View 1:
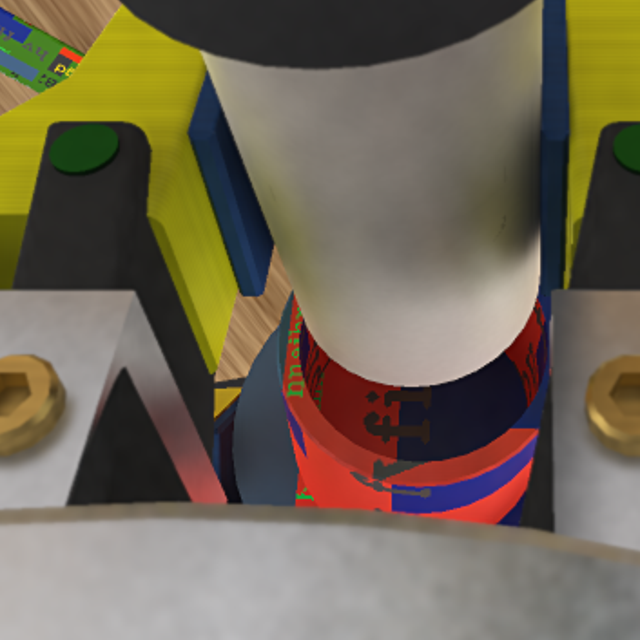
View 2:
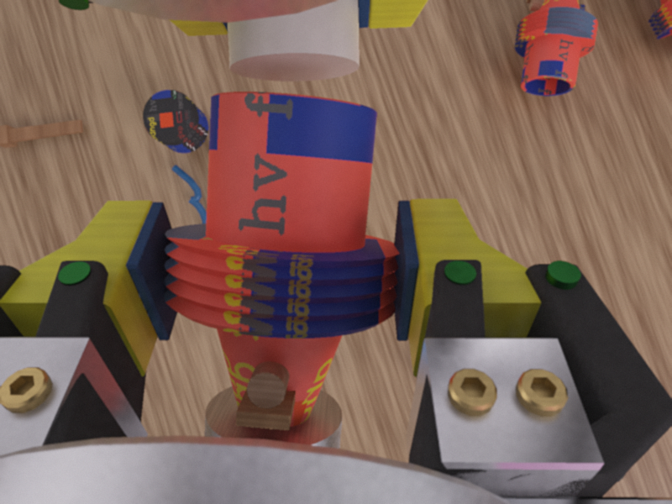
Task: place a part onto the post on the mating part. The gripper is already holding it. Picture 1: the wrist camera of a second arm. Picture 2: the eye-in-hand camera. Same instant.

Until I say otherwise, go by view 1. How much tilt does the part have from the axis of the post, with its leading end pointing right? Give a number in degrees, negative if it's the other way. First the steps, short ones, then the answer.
Leading end at [425, 338]
50 mm back along its center line: [416, 486]
If it were straight, that would be at [454, 491]
The difference has a component of 36.6 px left
At about 7.18 px/mm, that's 36.6 / 7.18 = 5.1 mm
Its rear end leans asin(5.1 / 50) = 6° that way, so its leading end points right
Answer: 6
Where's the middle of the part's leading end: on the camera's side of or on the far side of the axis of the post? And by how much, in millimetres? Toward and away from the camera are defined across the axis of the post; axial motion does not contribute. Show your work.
View 1: leading end at [425, 338], post at [419, 272]
View 2: leading end at [295, 105], post at [295, 68]
Let g be the gap along the axis, d the offset away from view 1's camera, and s the offset to the right in view 1
s ≈ -0.6 mm
In view 1 it looks 6.8 mm out along the axis: 0.49 g - 0.87 d - 0.01 s = 6.8
In view 2 it looks 6.3 mm out along the axis: 0.98 g + 0.2 d + 0.02 s = 6.3
Solving: g = 7.2 mm, d = -3.8 mm
Answer: 3.8 mm to the camera's side
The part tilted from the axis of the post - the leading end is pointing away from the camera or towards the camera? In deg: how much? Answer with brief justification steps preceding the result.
Leading end at [425, 338]
50 mm back along its center line: [416, 486]
If it were straight, that would be at [454, 491]
The difference has a component of 13.0 px away from the camera
At about 7.07 px/mm, that's 13.0 / 7.07 = 1.8 mm
Its rear end leans asin(1.8 / 50) = 2° that way, so its leading end points towards the camera
Answer: 2° towards
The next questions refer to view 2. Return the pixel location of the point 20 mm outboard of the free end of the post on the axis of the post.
[298, 176]
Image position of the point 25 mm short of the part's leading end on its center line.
[286, 239]
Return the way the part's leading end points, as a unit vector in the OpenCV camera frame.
[0.08, -0.98, -0.18]
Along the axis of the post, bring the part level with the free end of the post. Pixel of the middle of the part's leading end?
[293, 64]
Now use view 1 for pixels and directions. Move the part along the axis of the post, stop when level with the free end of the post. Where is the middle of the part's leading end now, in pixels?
[419, 306]
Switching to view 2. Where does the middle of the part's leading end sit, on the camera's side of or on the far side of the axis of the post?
Camera's side
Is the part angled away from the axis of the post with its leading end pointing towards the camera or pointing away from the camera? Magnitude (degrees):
1° towards
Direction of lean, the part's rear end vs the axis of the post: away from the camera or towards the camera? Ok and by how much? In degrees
1° away
